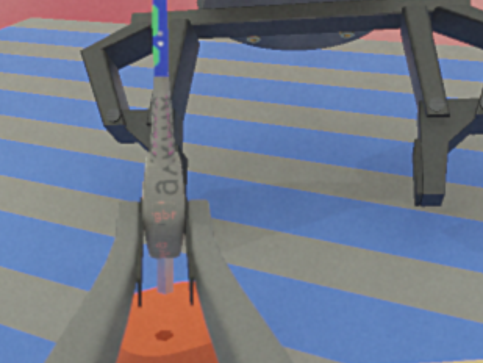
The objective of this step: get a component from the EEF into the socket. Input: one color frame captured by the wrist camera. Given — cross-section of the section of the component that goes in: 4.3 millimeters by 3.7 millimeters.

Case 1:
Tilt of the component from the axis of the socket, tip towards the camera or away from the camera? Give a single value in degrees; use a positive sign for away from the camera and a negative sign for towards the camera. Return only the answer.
-1
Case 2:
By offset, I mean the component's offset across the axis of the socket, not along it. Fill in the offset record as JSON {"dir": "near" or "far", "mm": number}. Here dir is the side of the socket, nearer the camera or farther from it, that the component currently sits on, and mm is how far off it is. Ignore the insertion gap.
{"dir": "far", "mm": 2}
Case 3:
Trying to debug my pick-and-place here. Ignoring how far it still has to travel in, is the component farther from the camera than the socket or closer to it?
Farther
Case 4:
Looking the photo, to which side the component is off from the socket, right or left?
Right
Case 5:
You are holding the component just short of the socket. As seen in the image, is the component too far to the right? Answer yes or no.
Yes
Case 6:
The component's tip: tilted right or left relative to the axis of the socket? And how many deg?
Left, 5°
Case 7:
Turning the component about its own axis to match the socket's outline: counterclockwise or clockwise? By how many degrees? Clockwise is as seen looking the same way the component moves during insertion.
Unclear from this view: somewhere between 11° clockwise and 23° counterclockwise. A closer look or another angle would help.
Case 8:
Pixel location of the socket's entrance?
(164, 335)
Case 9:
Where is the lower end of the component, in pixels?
(165, 289)
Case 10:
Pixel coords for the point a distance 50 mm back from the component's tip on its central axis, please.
(161, 81)
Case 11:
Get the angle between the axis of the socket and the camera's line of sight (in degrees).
55°
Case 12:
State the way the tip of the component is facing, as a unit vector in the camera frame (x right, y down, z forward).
[0.00, 0.93, 0.36]
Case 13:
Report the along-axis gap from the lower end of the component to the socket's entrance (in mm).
11 mm
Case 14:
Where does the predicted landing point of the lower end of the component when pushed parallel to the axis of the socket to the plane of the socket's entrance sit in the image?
(170, 329)
